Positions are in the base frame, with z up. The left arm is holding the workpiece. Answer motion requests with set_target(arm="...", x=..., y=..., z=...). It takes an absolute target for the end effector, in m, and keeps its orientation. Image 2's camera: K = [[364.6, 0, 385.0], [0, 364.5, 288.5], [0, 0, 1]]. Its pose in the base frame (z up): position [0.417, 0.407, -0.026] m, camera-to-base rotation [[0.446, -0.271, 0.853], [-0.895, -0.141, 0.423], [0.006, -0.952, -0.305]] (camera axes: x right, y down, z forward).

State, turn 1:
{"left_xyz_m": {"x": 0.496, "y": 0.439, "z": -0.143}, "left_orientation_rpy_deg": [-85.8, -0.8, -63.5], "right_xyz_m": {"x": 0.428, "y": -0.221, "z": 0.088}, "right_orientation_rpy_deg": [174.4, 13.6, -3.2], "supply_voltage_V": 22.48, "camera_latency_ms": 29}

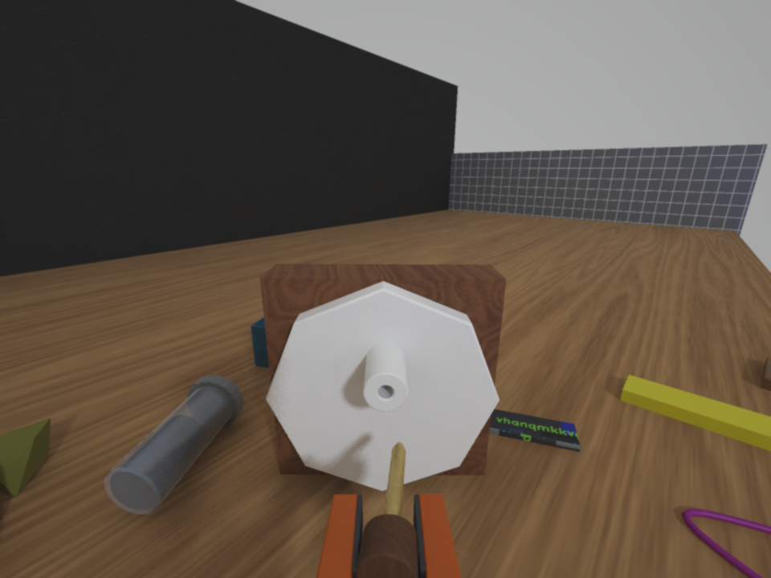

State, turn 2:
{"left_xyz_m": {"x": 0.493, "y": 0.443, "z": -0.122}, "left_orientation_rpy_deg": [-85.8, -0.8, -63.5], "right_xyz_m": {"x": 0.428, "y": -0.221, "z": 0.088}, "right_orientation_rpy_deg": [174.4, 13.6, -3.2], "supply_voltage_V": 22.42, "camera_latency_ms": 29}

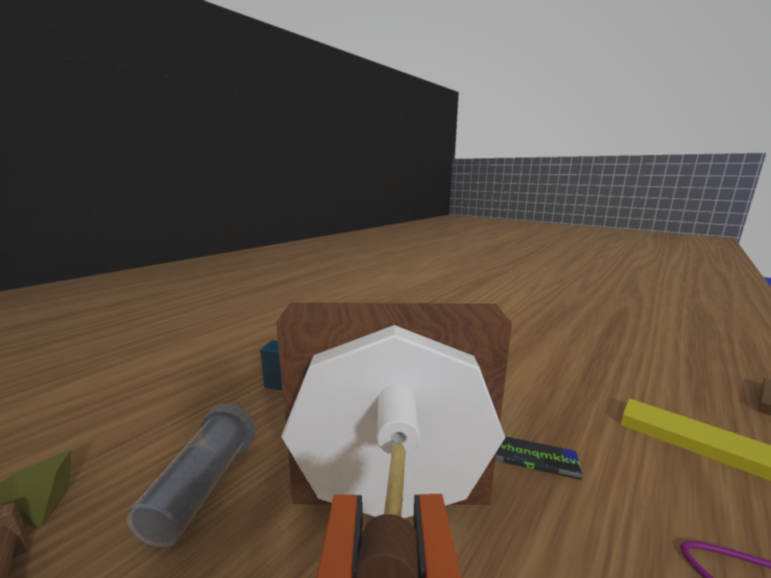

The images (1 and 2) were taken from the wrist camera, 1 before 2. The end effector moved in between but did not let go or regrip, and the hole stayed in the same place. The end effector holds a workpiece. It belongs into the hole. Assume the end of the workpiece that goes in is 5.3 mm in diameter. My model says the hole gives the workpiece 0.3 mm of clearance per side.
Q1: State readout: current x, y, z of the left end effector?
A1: {"x": 0.493, "y": 0.443, "z": -0.122}
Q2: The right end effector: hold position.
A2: set_target(arm="right", x=0.428, y=-0.221, z=0.088)
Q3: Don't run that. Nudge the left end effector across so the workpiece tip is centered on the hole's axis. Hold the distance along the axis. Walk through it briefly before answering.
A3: Now at {"x": 0.493, "y": 0.443, "z": -0.122}
Move by {"x": 0.000, "y": 0.000, "z": -0.001}
x: 0.493 + 0.000 = 0.493
y: 0.443 + 0.000 = 0.443
z: -0.122 - 0.001 = -0.123
So: set_target(arm="left", x=0.493, y=0.443, z=-0.123)
